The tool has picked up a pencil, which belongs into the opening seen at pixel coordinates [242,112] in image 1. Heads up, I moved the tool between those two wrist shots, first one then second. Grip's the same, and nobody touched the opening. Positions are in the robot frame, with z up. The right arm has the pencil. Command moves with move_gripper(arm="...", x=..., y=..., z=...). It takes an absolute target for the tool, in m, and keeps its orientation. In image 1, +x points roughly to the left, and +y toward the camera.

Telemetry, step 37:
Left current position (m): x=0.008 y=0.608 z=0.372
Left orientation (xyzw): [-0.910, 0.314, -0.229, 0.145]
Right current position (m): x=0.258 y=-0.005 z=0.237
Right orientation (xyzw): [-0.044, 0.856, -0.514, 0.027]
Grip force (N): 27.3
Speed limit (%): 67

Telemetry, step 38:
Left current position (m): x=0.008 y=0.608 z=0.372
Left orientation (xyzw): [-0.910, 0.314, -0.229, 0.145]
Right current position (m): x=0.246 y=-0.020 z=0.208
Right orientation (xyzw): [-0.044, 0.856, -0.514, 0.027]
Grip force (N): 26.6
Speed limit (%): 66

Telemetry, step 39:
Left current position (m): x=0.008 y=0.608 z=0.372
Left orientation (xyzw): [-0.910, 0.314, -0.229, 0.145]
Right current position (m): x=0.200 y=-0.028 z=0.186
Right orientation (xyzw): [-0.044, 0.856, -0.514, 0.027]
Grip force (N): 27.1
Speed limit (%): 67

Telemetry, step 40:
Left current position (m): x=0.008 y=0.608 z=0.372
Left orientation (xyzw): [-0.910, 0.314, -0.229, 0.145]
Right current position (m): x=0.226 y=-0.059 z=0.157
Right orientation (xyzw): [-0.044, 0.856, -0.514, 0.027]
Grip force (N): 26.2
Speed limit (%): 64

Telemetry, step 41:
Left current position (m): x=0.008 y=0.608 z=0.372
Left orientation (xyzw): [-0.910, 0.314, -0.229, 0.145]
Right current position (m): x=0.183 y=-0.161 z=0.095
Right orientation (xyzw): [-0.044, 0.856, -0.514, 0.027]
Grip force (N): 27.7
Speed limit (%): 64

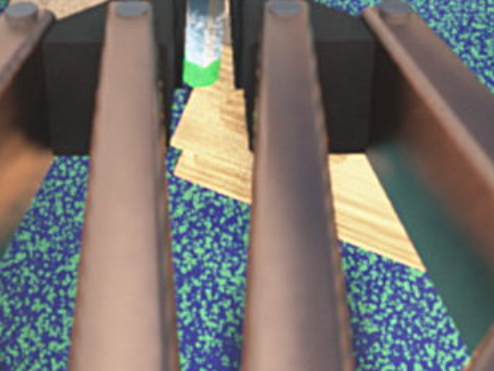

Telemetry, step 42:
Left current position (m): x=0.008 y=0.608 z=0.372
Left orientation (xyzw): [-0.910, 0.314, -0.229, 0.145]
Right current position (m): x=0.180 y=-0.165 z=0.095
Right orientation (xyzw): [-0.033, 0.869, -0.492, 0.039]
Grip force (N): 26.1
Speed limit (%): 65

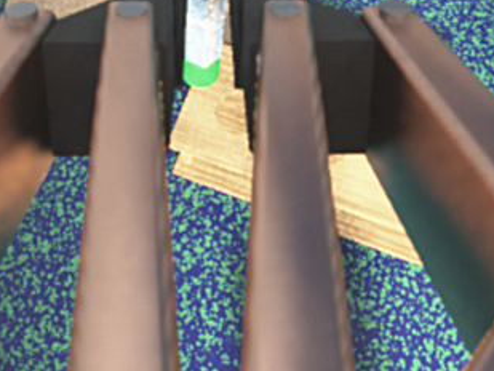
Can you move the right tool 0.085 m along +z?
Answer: move_gripper(arm="right", x=0.180, y=-0.165, z=0.180)
